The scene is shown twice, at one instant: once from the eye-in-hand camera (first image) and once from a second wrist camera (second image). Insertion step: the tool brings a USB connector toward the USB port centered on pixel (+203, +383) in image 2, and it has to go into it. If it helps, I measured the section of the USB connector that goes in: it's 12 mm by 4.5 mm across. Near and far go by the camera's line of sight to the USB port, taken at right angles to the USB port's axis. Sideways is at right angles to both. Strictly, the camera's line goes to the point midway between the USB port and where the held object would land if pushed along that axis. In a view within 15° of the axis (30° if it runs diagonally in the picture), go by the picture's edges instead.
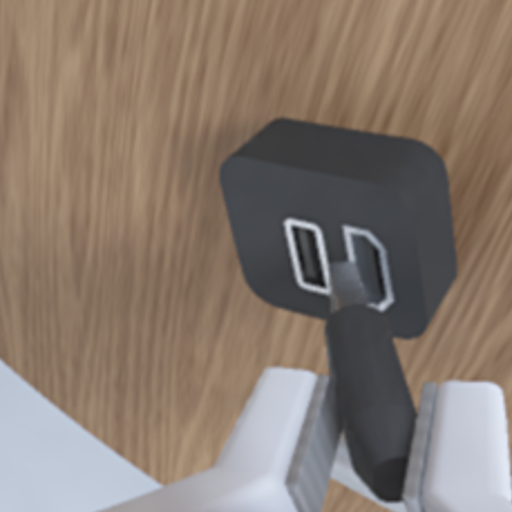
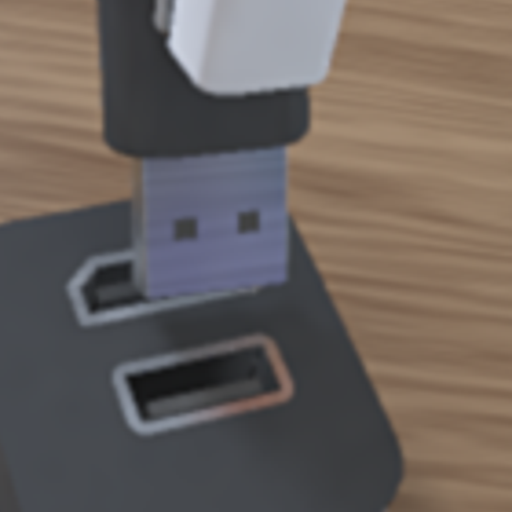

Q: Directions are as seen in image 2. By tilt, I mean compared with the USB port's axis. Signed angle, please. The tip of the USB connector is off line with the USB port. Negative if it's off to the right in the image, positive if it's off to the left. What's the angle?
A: -15°
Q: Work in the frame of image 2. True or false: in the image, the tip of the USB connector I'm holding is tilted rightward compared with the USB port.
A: True
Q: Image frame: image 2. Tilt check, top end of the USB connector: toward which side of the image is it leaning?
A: Left
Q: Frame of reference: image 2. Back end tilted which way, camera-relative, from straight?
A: Away from the camera.
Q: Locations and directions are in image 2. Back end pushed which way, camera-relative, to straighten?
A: Toward the camera.
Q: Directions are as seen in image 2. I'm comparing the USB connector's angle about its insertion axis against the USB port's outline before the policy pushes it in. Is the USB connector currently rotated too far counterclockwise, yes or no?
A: No.
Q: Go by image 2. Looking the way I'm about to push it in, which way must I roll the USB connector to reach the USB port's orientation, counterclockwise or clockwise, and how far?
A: Counterclockwise, 7°.
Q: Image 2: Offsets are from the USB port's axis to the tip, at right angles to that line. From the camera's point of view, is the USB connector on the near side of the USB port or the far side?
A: The far side.
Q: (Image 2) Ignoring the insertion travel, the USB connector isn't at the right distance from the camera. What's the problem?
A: It's too far from the camera.
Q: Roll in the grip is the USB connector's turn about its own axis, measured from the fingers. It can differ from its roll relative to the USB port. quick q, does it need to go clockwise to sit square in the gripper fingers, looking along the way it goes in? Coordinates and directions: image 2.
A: no
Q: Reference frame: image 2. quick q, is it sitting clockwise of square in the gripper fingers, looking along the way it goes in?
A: yes
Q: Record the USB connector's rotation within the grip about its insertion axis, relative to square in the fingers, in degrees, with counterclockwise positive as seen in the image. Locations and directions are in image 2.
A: -8°
